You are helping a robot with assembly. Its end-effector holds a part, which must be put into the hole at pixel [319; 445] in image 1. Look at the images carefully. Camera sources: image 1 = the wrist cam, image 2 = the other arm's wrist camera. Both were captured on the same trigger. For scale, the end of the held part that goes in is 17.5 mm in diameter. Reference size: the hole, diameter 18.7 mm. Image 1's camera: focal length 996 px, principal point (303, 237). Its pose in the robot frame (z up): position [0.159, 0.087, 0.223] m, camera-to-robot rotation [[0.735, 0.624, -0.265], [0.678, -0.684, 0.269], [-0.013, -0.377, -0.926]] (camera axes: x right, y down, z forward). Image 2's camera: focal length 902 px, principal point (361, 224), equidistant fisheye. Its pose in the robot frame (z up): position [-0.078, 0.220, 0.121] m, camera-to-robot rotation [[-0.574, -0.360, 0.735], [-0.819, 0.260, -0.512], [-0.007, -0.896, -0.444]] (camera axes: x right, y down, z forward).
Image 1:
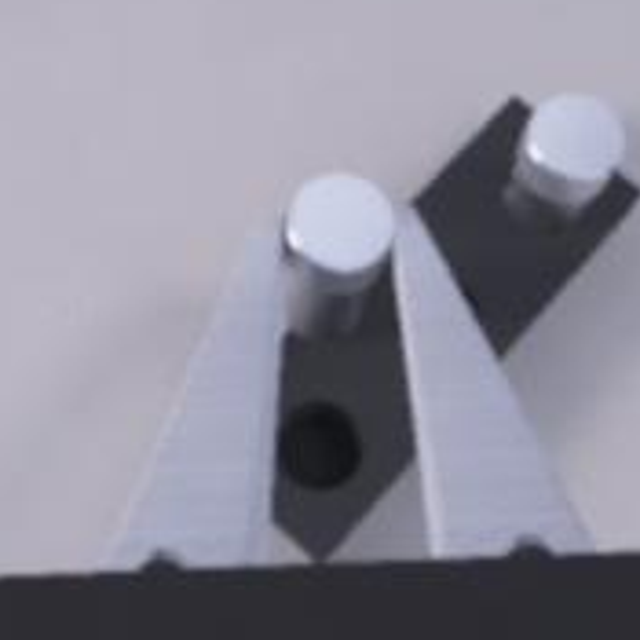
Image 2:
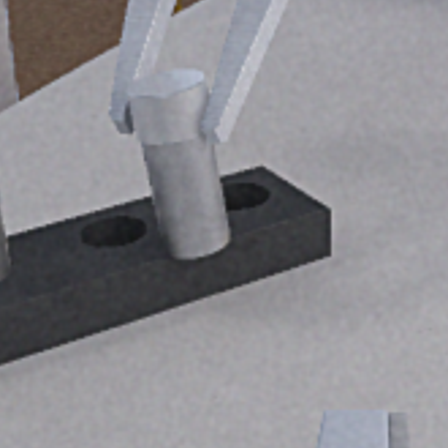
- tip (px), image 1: (320, 303)
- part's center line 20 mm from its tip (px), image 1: (329, 268)
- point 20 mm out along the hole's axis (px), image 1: (319, 425)
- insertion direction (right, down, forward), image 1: [0.01, 0.38, 0.93]
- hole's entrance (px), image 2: (237, 195)
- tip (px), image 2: (196, 241)
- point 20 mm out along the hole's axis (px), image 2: (233, 129)
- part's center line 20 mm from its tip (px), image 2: (182, 170)
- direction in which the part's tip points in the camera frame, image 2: [0.10, 0.88, 0.46]
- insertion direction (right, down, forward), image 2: [0.01, 0.90, 0.44]
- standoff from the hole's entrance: 1 mm
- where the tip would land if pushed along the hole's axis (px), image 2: (197, 244)
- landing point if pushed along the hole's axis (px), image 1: (320, 305)
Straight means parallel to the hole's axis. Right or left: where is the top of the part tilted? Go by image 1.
right
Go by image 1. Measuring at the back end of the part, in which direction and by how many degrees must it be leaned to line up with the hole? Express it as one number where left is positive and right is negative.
+4.9°
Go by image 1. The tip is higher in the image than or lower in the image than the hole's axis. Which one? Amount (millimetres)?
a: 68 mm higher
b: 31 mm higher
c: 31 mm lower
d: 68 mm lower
b
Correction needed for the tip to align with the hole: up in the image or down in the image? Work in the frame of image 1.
down
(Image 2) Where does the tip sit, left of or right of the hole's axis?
left
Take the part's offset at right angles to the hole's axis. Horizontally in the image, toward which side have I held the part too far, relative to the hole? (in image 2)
The left.
